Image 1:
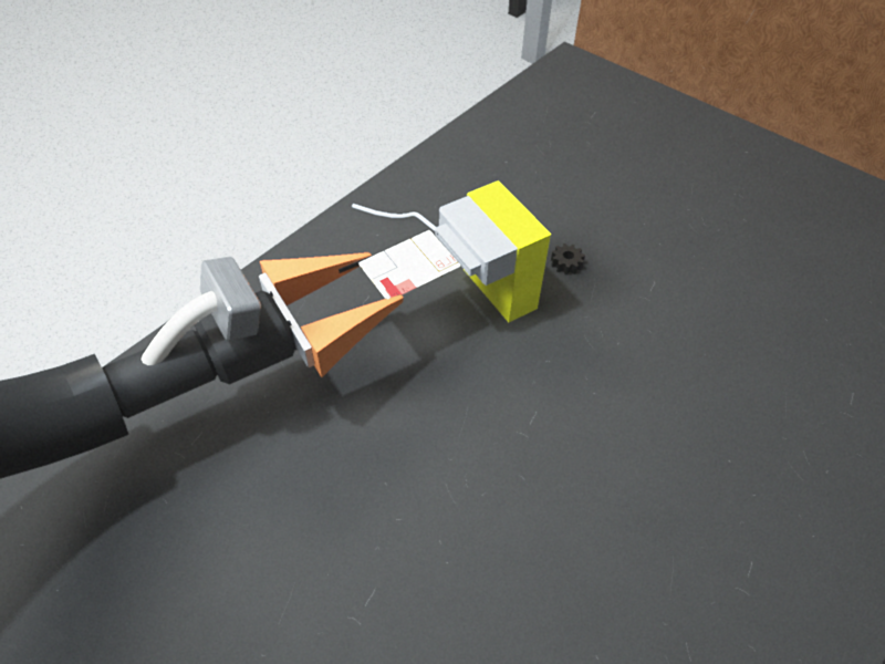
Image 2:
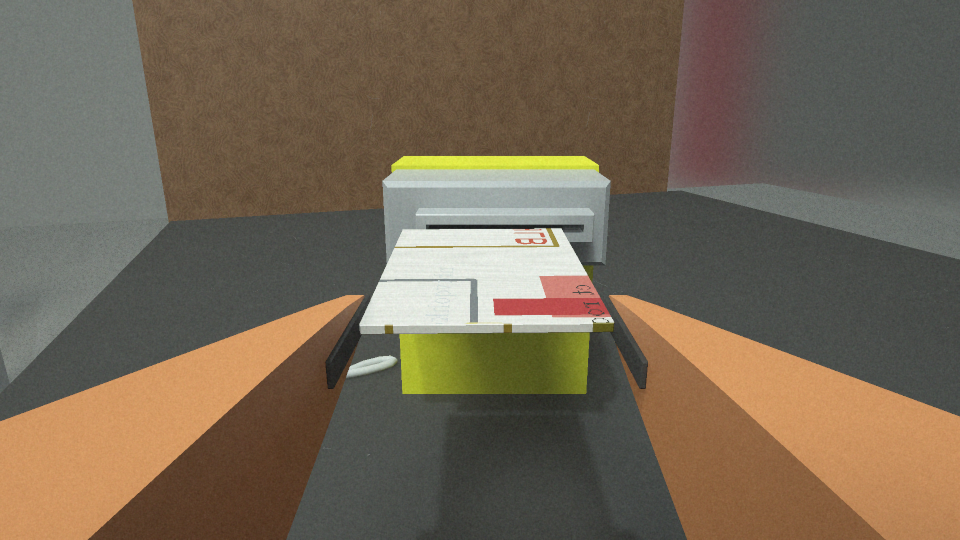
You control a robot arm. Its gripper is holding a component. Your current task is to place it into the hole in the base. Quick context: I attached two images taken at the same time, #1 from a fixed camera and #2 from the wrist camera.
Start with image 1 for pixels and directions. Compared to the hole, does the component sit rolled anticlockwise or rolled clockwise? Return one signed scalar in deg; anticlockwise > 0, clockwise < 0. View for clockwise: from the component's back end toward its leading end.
0
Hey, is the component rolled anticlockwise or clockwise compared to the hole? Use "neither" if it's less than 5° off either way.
neither
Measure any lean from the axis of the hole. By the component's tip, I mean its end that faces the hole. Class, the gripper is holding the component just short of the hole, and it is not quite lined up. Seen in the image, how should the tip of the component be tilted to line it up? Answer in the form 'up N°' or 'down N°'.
down 2°
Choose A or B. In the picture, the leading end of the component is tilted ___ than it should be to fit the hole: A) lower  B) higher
B
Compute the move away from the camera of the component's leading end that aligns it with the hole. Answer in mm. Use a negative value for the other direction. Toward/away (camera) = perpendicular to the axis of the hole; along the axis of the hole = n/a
-4.7
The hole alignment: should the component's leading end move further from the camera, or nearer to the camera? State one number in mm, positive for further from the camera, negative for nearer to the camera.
-4.7
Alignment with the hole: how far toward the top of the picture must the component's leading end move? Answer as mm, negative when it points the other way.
-5.2
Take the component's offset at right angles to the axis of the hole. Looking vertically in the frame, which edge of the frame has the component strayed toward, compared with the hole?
The top edge
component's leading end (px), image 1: (444, 248)
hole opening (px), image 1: (452, 251)
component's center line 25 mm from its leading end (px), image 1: (419, 260)
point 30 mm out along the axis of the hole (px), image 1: (421, 265)
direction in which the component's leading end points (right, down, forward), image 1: [0.84, -0.44, 0.32]
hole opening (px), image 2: (504, 228)
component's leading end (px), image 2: (482, 232)
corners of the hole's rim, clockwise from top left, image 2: (425, 224), (583, 224), (583, 233), (426, 233)
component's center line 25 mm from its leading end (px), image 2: (483, 257)
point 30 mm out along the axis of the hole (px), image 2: (508, 255)
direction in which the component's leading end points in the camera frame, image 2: [-0.02, -0.32, 0.95]
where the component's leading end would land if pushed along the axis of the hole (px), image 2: (482, 229)
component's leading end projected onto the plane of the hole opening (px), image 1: (447, 246)
